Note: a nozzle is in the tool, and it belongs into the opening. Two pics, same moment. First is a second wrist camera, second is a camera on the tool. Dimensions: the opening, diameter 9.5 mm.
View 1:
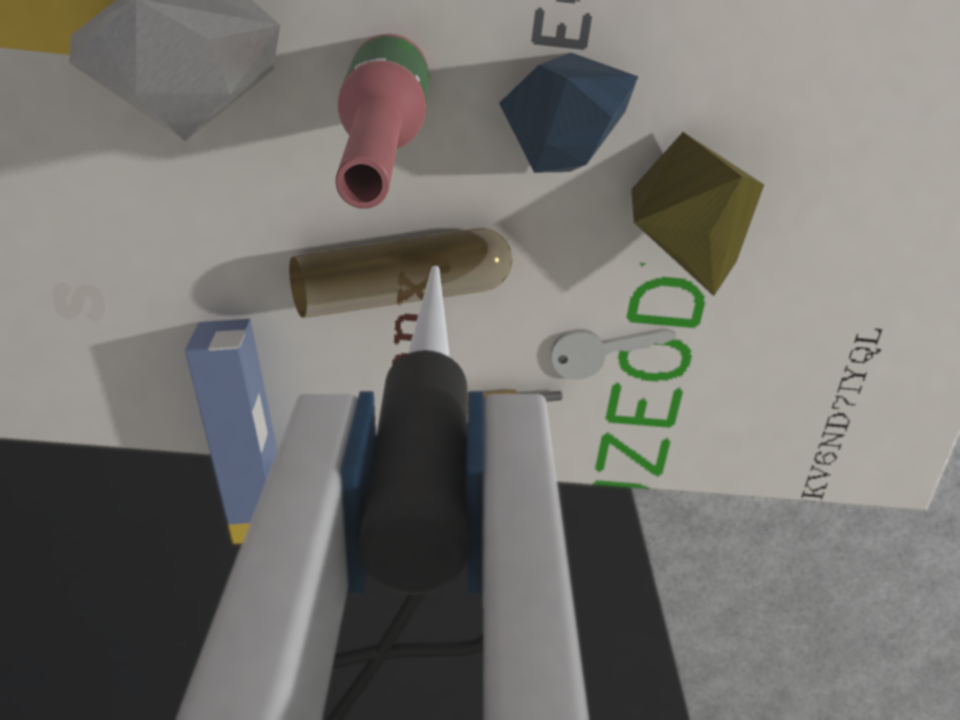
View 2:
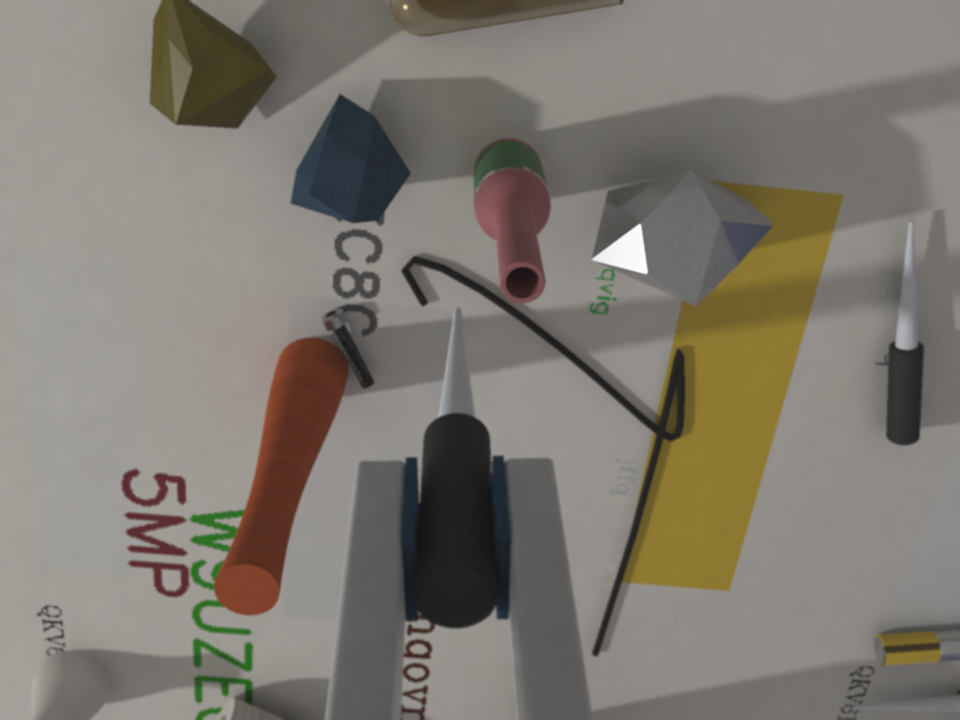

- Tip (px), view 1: (435, 269)
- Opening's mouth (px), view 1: (362, 183)
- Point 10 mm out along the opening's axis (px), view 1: (358, 198)
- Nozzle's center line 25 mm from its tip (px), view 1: (431, 316)
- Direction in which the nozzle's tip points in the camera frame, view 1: [-0.02, -0.44, 0.90]
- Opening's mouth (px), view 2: (522, 282)
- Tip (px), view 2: (457, 310)
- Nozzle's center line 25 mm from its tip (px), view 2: (457, 363)
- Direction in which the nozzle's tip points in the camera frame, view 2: [-0.02, -0.52, 0.85]
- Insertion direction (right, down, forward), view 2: [-0.01, -0.46, 0.89]
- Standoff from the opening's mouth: 34.1 mm
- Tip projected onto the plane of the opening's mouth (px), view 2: (458, 259)
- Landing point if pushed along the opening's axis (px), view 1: (438, 211)
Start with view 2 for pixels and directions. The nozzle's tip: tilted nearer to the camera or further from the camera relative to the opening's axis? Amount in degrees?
4.0 deg nearer
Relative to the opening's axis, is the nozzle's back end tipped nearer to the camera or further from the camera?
Further
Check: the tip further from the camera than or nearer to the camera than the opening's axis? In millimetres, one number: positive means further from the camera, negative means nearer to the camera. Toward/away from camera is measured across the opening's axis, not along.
-8.0
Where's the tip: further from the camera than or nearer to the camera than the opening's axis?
Nearer
